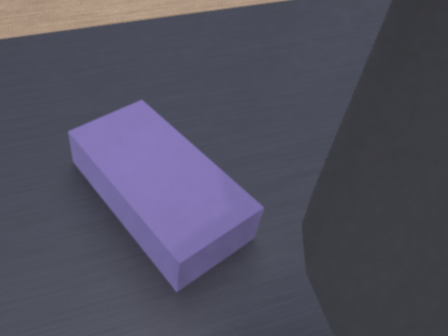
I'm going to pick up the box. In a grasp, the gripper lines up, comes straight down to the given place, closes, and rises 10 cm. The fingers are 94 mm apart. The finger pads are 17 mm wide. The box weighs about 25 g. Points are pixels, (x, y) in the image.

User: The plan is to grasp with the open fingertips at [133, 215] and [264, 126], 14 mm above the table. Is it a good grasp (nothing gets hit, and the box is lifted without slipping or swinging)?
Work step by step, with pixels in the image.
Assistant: Way in: a finger hits the box at [119, 192].
Answer: No.
